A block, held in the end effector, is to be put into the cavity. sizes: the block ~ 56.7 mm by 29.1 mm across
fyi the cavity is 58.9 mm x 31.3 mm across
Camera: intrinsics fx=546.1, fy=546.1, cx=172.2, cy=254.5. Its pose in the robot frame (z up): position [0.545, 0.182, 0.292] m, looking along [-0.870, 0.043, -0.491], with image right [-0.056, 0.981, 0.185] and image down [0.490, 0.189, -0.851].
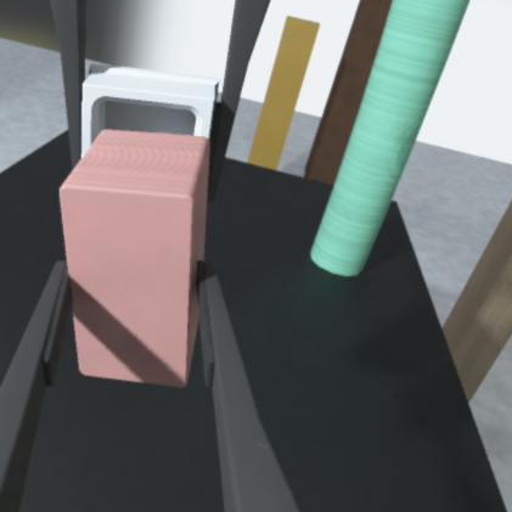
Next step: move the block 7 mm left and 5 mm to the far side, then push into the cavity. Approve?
Not yet. Tilt the block's tail end 5 deg right and 4 deg to the near side, pivoting on its leading end. Twist it 4 deg clockwise, as seen from its tail end. Then make that move, and guide it straight in.
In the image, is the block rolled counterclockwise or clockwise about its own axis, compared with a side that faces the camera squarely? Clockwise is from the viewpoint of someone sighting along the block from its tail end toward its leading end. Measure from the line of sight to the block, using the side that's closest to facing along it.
Counterclockwise
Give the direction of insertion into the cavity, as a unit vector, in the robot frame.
[-1.00, 0.00, 0.02]
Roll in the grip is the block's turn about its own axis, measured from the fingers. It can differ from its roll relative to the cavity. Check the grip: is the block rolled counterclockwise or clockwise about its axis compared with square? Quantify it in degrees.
1 deg counterclockwise
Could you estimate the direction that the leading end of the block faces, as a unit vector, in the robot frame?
[-0.99, 0.08, 0.09]
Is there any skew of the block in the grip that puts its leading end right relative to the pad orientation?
Yes
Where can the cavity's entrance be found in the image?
(141,193)
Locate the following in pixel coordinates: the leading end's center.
(155,226)
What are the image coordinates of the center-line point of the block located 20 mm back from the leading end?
(141,265)
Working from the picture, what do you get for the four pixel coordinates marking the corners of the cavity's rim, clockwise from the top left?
(97,101), (197,112), (178,271), (93,261)
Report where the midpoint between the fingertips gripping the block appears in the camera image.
(135,271)
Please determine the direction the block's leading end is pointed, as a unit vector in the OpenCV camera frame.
[0.15, -0.55, 0.82]
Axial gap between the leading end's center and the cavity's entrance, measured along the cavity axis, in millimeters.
31 mm
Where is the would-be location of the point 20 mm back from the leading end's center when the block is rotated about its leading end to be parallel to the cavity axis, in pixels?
(148,262)
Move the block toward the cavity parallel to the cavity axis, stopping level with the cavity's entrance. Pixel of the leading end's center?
(163,184)
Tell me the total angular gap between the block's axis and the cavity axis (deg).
6
